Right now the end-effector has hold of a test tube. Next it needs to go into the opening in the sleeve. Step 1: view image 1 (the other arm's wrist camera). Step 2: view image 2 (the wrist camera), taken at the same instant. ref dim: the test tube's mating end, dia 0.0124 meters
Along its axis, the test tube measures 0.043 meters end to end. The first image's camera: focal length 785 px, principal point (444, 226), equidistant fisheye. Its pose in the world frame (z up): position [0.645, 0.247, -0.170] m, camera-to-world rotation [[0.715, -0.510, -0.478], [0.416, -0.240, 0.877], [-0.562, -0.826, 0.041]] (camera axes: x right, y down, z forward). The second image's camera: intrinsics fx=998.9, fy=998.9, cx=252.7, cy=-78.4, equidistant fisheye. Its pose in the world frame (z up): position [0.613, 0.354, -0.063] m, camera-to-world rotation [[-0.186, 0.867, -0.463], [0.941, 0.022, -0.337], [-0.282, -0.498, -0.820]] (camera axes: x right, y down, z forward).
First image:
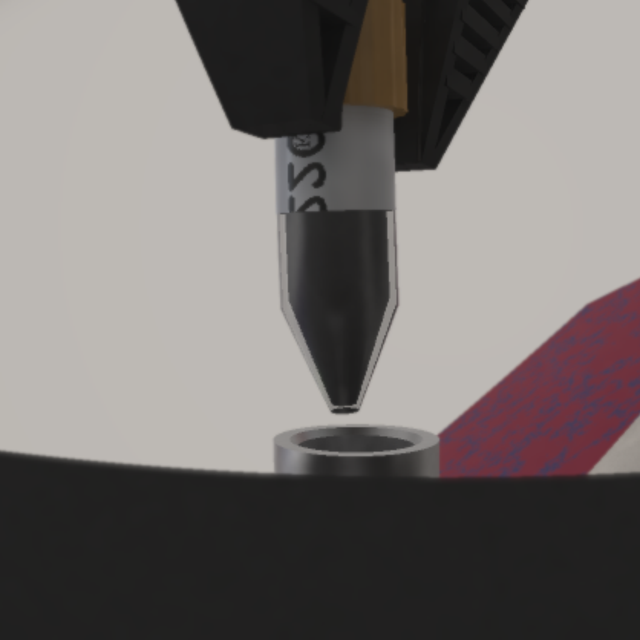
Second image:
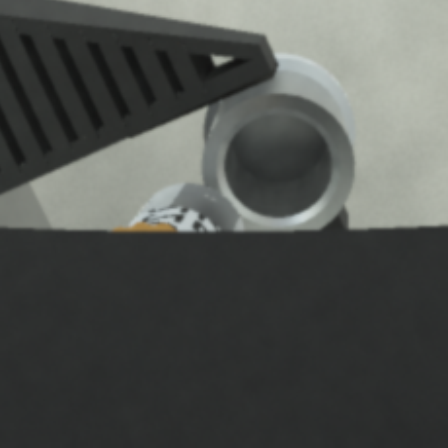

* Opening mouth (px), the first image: (356, 438)
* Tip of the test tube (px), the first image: (344, 410)
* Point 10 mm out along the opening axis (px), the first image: (355, 354)
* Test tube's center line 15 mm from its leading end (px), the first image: (338, 268)
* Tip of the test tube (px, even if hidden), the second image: (206, 207)
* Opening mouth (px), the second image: (278, 168)
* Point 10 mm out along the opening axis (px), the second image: (277, 189)
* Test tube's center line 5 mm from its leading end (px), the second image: (199, 219)
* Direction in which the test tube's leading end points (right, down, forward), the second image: [0.11, 0.00, 0.99]
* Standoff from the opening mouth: 4.9 mm
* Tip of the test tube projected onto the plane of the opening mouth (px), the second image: (209, 197)
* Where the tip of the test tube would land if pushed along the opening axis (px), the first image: (345, 455)
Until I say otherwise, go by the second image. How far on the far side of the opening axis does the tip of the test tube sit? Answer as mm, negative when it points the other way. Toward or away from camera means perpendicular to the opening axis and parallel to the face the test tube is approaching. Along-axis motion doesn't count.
5.2
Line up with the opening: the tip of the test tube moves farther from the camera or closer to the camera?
Closer
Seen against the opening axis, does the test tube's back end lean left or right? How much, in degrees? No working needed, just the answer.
4.6 degrees left
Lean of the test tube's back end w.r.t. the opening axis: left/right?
Left
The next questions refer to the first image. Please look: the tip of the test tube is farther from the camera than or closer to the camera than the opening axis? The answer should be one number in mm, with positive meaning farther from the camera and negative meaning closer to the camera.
-9.6
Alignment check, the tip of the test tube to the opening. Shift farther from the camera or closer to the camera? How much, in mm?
9.6 mm farther
